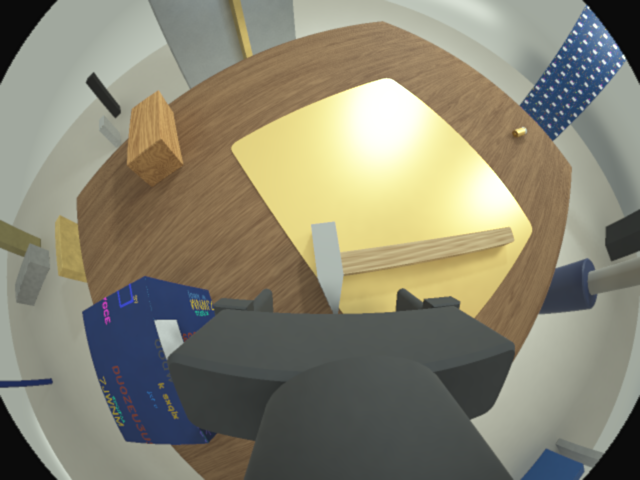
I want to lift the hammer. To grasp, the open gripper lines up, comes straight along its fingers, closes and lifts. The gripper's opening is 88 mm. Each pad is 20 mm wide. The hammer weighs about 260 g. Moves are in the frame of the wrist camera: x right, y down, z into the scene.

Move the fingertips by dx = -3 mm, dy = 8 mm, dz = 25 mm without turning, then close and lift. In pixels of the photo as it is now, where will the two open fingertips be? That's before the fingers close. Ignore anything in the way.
(275, 303) and (381, 303)

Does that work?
Yes

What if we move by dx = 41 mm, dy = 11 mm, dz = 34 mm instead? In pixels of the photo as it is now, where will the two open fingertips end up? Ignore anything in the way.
(329, 304) and (423, 300)

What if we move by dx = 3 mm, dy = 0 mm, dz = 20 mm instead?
(282, 295) and (391, 294)

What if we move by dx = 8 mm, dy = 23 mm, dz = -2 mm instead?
(284, 332) and (403, 329)

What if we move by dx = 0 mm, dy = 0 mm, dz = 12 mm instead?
(276, 297) and (390, 297)

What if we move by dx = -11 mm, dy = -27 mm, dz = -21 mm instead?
(247, 267) and (391, 268)

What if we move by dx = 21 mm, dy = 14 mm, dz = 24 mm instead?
(305, 311) and (408, 308)

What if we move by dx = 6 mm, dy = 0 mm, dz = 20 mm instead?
(285, 295) and (394, 294)

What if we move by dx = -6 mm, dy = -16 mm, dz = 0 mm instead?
(263, 280) and (388, 280)
